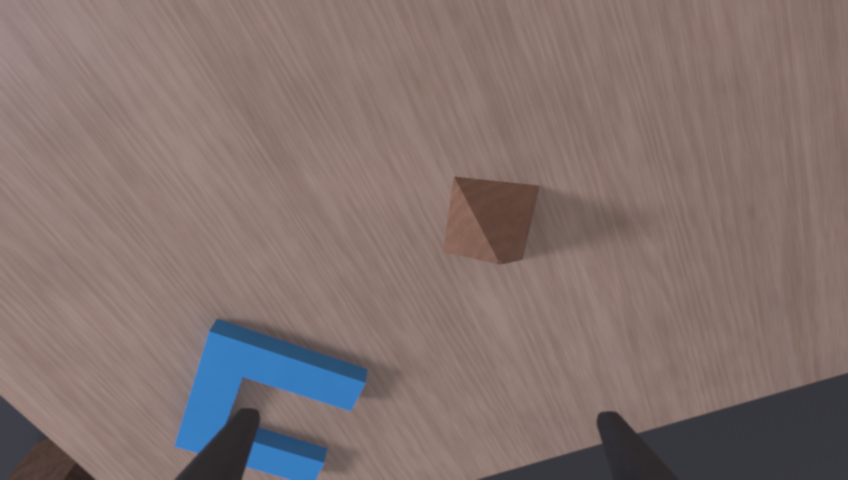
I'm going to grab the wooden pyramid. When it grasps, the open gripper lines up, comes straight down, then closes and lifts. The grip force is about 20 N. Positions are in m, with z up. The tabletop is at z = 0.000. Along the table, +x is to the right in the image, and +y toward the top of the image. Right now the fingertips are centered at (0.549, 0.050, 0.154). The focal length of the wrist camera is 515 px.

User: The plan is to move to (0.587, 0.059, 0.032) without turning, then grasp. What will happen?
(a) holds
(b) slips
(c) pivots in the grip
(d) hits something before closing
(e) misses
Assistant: e

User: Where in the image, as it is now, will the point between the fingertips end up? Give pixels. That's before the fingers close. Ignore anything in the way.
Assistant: (504, 216)

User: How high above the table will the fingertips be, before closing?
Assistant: 0.032 m

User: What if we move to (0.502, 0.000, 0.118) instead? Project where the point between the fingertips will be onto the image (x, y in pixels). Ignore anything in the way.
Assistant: (311, 436)

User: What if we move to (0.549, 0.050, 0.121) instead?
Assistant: (428, 347)

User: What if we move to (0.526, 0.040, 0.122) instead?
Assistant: (365, 368)

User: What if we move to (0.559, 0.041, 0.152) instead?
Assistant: (459, 432)

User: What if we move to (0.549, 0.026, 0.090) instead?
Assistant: (428, 340)

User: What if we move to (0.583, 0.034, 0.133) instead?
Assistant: (523, 403)

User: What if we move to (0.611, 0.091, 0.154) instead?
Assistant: (664, 304)
